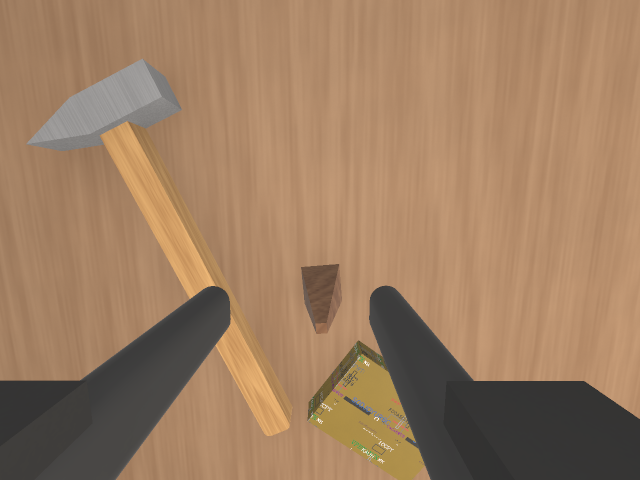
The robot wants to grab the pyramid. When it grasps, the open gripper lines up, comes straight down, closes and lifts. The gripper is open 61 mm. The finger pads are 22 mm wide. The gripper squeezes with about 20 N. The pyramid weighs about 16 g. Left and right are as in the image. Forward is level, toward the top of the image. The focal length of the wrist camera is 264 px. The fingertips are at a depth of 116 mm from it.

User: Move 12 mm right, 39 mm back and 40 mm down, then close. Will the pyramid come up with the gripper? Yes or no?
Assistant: No

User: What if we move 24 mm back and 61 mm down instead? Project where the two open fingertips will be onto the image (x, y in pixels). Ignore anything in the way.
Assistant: (263, 306) and (352, 306)

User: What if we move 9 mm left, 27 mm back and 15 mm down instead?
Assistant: (225, 347) and (345, 347)

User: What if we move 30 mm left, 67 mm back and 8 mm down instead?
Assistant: (183, 428) and (303, 428)
